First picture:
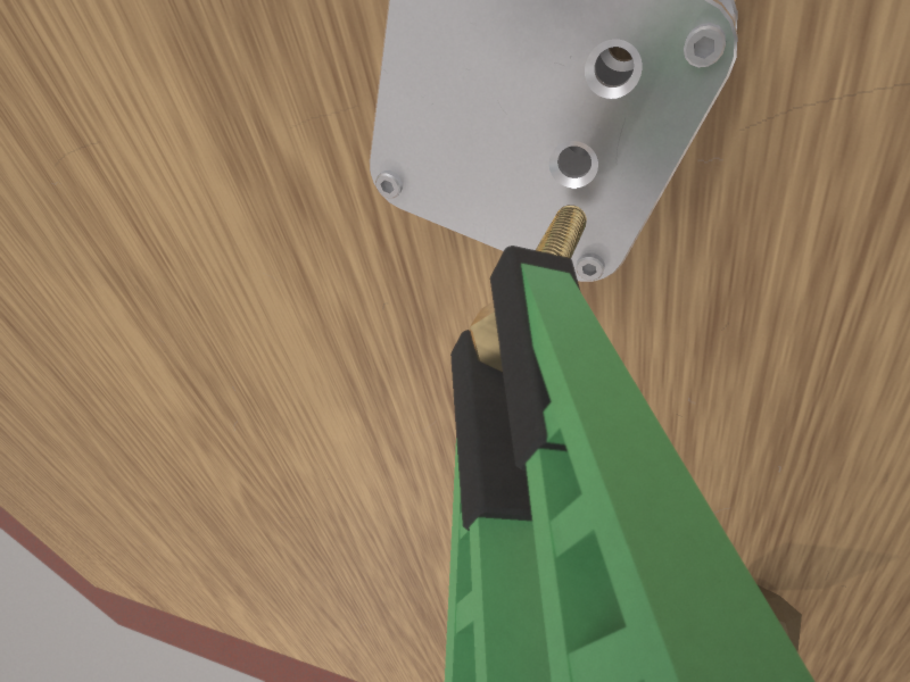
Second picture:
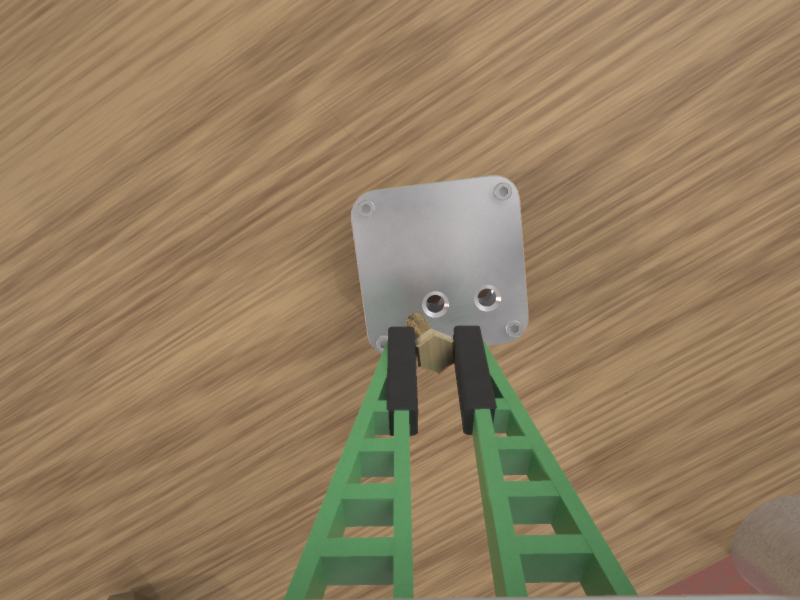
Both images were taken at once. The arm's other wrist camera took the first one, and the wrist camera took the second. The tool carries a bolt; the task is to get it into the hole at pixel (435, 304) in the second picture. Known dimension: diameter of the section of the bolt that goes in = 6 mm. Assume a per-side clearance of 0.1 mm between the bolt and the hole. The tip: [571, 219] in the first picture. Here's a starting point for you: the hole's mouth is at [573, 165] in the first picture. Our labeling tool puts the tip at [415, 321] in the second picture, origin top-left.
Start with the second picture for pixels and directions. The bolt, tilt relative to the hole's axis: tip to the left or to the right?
left
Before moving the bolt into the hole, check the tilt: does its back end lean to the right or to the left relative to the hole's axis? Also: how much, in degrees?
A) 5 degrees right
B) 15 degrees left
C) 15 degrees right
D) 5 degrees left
A
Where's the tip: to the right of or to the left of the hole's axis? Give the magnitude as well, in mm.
6.8 mm left
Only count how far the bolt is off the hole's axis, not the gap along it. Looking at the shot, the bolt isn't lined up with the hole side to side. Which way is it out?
Left
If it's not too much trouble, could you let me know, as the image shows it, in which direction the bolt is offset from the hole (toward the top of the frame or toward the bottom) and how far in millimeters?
Toward the bottom of the frame, 4.5 mm
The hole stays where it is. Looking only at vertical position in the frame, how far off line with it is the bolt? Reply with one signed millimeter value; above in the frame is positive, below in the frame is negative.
-4.5 mm
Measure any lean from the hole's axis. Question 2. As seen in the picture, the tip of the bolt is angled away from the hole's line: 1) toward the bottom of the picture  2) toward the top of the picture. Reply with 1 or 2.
1
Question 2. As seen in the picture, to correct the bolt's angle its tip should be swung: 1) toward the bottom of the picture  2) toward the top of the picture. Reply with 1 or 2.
2
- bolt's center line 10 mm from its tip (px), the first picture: [559, 242]
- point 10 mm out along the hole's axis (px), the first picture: [561, 190]
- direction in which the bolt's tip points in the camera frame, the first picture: [0.36, -0.56, 0.75]
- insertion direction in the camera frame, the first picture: [0.34, -0.64, 0.69]
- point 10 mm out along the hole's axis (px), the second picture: [437, 311]
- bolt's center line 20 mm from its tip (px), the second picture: [424, 334]
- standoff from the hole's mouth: 5.2 mm
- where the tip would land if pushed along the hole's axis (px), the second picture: [414, 317]
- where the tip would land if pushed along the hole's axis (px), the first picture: [576, 205]
